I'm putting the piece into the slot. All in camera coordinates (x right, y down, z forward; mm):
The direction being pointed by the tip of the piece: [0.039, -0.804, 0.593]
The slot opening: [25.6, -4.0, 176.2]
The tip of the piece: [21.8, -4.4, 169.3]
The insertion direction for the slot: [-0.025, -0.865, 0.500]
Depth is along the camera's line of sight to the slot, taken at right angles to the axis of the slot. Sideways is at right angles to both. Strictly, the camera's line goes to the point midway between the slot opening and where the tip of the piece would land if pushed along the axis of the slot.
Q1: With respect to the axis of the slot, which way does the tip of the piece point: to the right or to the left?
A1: Right
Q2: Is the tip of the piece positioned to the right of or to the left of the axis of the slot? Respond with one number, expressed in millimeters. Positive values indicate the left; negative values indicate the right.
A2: 3
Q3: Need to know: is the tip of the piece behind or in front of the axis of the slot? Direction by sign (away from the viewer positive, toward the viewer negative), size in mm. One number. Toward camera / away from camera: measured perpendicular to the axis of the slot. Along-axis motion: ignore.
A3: -7
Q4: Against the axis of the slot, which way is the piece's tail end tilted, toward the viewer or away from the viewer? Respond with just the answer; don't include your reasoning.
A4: Toward
